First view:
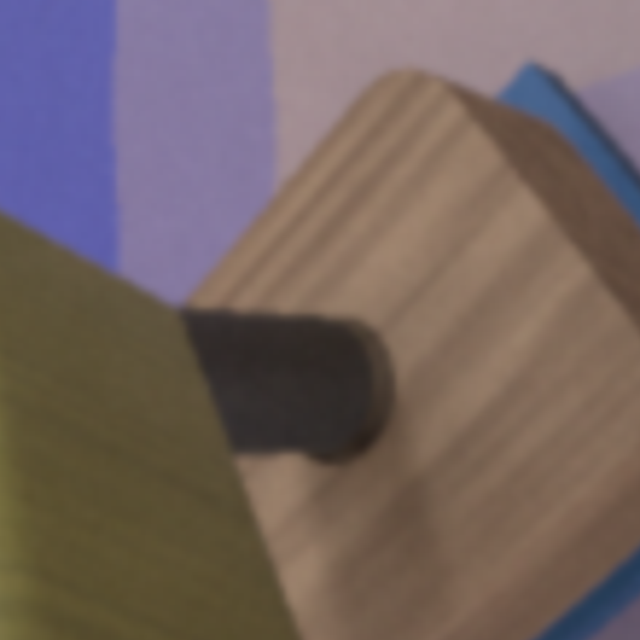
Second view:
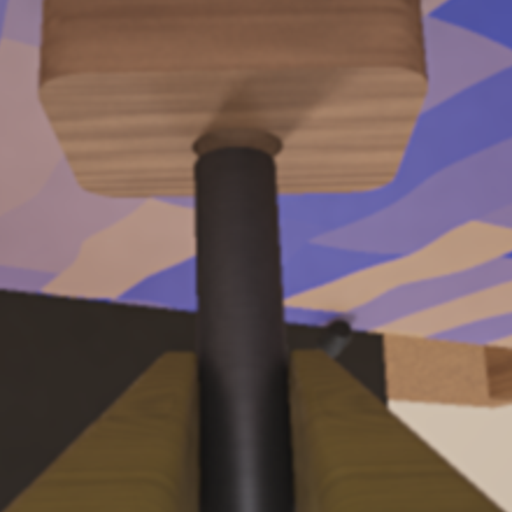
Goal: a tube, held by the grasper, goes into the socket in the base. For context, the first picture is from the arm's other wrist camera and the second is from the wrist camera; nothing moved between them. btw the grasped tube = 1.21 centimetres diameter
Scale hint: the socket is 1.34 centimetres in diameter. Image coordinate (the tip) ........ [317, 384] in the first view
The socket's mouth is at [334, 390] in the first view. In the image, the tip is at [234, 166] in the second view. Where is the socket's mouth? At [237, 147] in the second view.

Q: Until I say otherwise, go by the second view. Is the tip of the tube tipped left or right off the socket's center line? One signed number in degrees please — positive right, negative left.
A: -1.0
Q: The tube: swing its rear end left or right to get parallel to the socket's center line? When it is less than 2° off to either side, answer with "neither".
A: neither
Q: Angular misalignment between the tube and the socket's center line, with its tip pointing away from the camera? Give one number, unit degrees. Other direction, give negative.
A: 4.7
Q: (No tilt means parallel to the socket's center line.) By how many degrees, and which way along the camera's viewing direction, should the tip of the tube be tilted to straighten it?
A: 4.7° toward the camera
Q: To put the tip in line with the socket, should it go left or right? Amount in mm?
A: 0.5 mm right
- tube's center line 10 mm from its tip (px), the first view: [244, 383]
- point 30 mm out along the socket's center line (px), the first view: [85, 358]
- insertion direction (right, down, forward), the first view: [0.73, 0.16, 0.66]
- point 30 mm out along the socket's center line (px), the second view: [241, 348]
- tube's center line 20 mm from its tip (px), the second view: [240, 295]
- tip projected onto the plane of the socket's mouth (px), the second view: [234, 147]
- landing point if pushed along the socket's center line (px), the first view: [338, 386]
